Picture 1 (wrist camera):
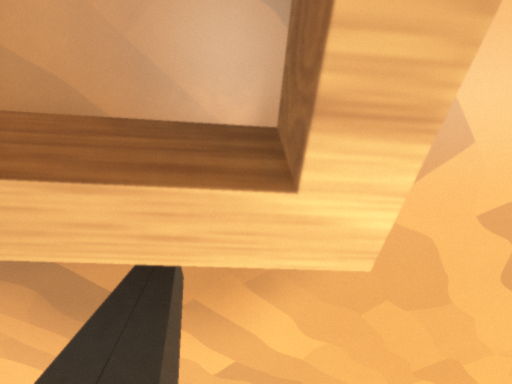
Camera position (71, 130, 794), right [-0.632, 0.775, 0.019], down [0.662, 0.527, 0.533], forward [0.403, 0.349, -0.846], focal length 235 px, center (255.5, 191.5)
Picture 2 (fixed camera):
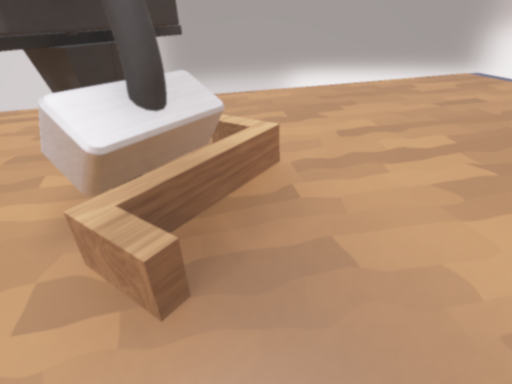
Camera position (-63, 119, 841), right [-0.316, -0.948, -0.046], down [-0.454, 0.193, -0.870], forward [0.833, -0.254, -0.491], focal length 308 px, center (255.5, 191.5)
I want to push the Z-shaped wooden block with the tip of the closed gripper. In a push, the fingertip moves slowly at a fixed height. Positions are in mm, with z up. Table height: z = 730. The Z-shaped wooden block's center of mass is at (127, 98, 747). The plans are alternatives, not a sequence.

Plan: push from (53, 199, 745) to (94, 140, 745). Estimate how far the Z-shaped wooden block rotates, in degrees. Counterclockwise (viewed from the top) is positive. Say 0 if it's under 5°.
0

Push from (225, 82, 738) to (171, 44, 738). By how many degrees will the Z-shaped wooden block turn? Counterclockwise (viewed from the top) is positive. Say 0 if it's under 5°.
-25

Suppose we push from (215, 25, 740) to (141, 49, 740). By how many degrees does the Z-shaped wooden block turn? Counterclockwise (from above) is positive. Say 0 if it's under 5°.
-11

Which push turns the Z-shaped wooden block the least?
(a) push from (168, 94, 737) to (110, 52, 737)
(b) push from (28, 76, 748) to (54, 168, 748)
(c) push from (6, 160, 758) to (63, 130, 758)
(c)

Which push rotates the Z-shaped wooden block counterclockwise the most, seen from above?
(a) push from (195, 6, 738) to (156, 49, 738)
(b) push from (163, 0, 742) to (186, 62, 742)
(b)
